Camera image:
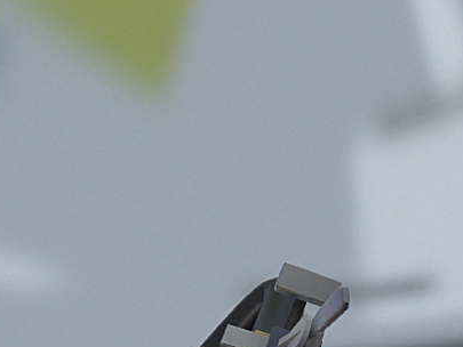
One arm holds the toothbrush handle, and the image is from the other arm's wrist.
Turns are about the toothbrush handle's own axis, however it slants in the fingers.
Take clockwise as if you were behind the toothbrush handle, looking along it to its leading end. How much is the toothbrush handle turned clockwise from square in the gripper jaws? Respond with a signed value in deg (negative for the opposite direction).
15
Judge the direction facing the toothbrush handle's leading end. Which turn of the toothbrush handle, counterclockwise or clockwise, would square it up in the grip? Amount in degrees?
15 degrees clockwise
